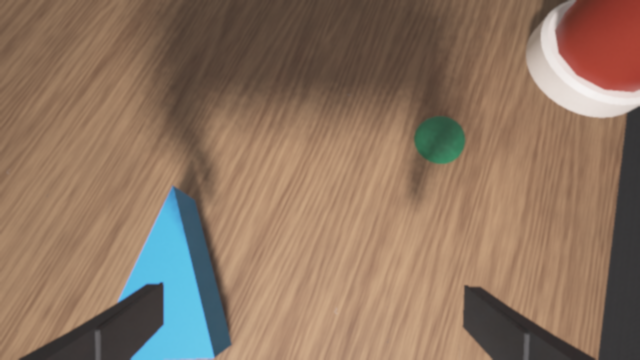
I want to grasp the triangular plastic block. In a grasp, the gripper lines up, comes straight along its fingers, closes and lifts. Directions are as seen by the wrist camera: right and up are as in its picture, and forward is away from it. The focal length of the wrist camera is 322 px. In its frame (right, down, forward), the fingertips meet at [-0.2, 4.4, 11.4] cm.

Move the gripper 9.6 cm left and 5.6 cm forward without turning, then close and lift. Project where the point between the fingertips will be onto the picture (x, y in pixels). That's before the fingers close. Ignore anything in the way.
[134, 263]

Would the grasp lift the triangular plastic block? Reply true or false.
true
